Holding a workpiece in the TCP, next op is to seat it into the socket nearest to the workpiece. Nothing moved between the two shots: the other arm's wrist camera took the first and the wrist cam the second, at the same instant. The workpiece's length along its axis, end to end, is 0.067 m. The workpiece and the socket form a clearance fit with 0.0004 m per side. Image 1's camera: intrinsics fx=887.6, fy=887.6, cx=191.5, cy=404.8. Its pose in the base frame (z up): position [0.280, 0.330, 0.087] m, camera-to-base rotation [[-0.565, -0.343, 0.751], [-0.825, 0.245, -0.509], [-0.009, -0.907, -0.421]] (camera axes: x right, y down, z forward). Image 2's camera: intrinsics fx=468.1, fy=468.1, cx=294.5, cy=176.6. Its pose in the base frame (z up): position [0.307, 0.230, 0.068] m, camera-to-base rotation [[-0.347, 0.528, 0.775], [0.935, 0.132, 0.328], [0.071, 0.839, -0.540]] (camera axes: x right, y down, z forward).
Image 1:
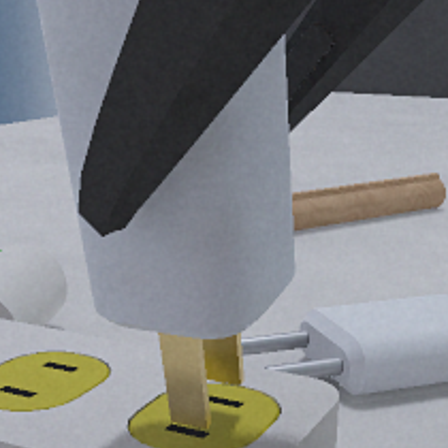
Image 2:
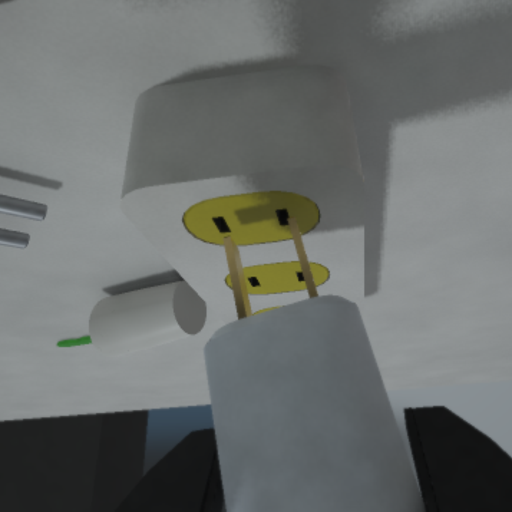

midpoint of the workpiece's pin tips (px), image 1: [209, 402]
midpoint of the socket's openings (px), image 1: [205, 415]
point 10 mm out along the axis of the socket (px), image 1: [205, 359]
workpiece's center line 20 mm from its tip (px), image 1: [196, 289]
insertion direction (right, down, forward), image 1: [0.01, 0.91, 0.42]
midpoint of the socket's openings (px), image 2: [252, 221]
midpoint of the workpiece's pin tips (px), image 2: [261, 232]
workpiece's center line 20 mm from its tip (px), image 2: [286, 334]
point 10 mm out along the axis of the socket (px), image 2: [253, 268]
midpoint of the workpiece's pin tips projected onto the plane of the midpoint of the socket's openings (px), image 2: [261, 216]
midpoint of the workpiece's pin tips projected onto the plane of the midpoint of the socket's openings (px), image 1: [209, 423]
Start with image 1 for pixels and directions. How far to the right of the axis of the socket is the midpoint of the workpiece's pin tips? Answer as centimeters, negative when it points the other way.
+0.1
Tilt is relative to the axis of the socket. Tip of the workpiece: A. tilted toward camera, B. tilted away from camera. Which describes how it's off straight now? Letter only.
B
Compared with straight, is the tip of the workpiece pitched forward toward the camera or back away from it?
The tip is pitched back away from the camera.
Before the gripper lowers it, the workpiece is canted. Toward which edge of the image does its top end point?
Left
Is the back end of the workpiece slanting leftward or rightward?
It slants leftward.
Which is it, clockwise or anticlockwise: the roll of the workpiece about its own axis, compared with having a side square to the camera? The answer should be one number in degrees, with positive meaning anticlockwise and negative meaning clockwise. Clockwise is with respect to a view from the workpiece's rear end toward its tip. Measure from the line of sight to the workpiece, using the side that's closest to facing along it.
-29
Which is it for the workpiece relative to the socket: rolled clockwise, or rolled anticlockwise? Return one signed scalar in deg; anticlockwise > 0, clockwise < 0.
+1
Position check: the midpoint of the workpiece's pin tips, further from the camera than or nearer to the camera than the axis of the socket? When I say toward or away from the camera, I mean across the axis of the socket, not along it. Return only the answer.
nearer
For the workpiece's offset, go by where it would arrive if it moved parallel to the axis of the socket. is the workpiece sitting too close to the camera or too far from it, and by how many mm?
too close to the camera, 3 mm
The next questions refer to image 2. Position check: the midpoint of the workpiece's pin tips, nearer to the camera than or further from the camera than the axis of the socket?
nearer
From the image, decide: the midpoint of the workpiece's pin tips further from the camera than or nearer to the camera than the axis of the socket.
nearer
